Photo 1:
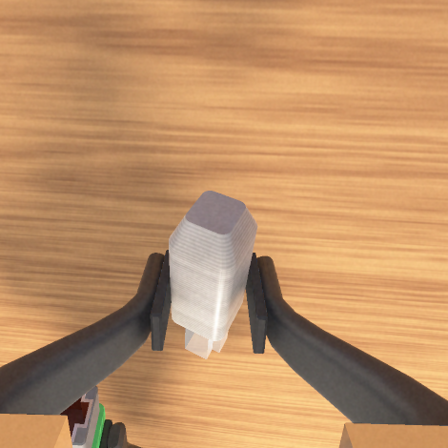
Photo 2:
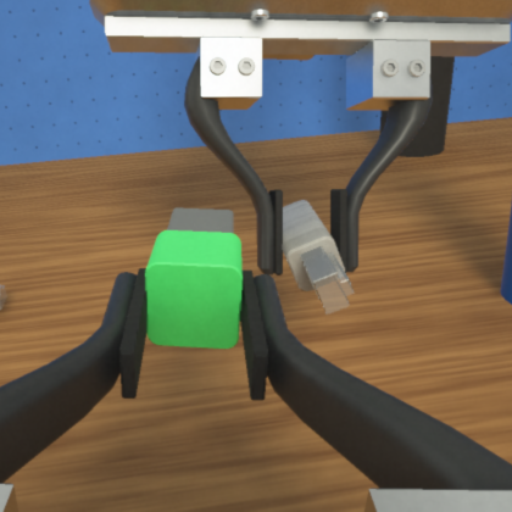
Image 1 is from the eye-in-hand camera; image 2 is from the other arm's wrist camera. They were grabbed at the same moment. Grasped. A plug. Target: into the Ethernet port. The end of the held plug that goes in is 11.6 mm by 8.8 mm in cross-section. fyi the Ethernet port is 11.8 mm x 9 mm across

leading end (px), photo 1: (205, 337)
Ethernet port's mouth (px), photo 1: (64, 411)
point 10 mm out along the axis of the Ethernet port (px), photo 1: (60, 395)
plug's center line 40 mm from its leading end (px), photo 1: (213, 242)
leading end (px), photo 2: (332, 294)
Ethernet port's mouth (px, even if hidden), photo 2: (202, 237)
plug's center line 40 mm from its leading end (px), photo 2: (296, 228)
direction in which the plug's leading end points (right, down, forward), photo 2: [0.05, 0.41, -0.91]
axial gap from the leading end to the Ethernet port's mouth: 9.3 mm
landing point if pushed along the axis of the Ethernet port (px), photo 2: (339, 314)
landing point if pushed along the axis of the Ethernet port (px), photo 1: (200, 352)
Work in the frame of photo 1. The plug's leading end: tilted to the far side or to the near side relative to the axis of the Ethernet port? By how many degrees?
far side, 1.1 degrees
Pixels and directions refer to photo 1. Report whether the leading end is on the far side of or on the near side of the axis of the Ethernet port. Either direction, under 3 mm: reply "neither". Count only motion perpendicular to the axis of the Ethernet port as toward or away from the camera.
far side
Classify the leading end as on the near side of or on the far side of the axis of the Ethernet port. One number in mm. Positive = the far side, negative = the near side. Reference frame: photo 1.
+16.9
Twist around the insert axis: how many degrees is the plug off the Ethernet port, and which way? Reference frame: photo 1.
25.2°, clockwise
